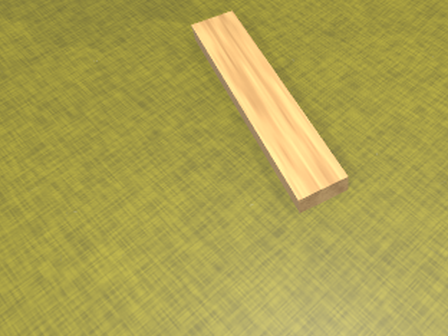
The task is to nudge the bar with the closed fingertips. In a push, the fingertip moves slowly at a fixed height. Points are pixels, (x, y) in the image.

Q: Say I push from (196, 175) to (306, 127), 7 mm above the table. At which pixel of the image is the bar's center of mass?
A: (261, 99)

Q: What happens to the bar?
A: It slides, and turns counterclockwise by about 25° (seen from above).
